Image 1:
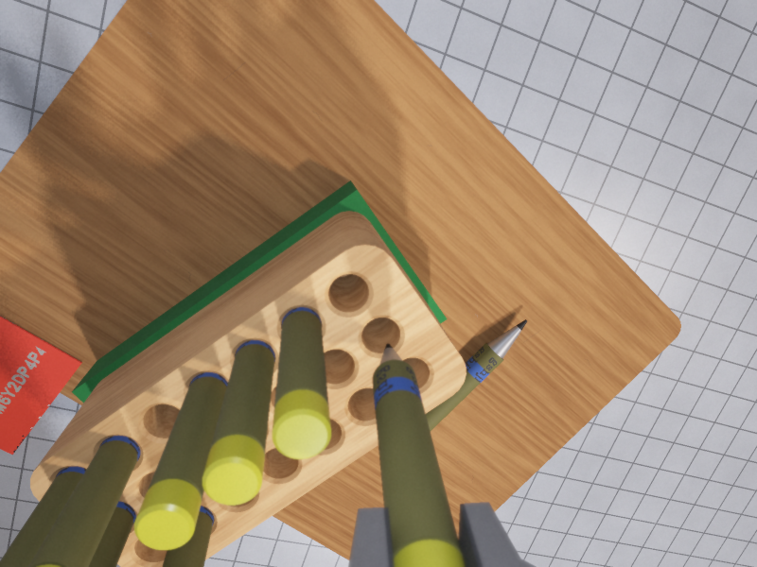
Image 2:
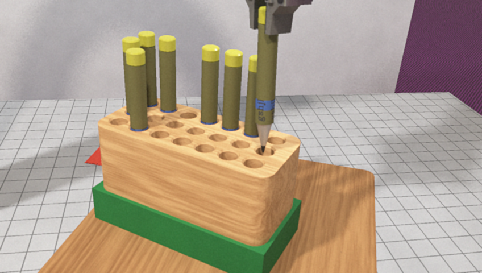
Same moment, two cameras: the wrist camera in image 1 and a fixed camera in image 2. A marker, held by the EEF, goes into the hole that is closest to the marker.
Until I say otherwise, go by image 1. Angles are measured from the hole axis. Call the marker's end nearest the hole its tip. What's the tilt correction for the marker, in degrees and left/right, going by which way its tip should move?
4.4° left
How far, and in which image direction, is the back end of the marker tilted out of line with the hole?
4.4° to the left
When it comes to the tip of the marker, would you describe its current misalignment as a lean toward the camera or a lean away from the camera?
Away
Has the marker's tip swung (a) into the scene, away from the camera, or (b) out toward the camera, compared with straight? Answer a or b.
a
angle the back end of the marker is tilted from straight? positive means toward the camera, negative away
+1.8°
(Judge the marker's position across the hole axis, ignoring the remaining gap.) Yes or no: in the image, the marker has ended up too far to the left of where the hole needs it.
No
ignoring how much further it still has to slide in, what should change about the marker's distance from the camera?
make it closer
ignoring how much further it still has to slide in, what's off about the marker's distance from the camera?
it's too far
